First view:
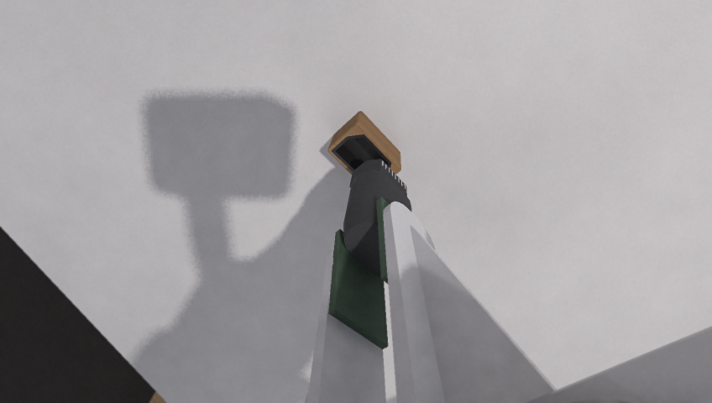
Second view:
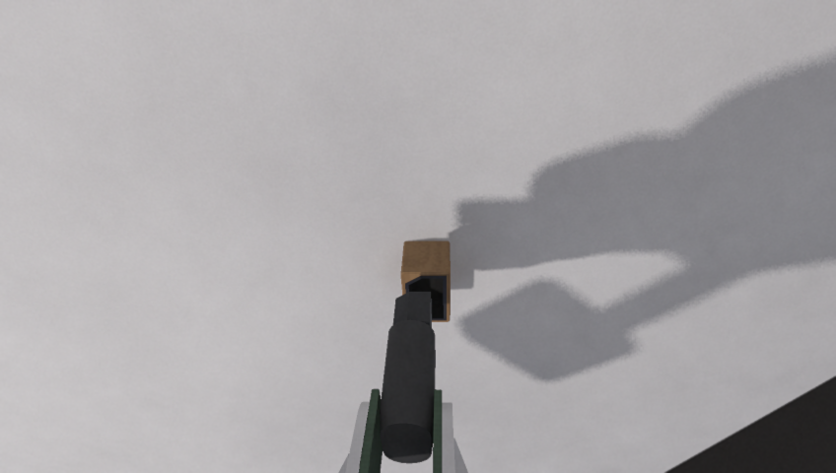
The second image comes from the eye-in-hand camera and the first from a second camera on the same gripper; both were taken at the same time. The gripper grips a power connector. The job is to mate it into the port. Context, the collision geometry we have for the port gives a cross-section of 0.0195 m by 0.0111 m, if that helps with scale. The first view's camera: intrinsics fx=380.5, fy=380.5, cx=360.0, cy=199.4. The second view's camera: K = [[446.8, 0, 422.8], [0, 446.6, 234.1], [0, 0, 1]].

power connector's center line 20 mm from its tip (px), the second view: (410, 370)
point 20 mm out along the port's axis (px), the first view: (360, 185)
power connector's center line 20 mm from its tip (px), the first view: (380, 211)
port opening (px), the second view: (426, 299)
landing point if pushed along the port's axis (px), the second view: (416, 285)
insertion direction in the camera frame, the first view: [0.07, -0.49, 0.87]
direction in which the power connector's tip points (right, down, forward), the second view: [0.03, -0.63, 0.77]

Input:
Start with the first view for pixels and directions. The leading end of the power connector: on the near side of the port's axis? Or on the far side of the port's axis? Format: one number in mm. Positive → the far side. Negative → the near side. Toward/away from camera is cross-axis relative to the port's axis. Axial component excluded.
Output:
+2

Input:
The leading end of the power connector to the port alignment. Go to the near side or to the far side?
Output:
near side
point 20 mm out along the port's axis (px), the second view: (424, 349)
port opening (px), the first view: (364, 160)
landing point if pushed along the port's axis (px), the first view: (383, 167)
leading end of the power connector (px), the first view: (382, 181)
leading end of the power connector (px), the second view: (414, 312)
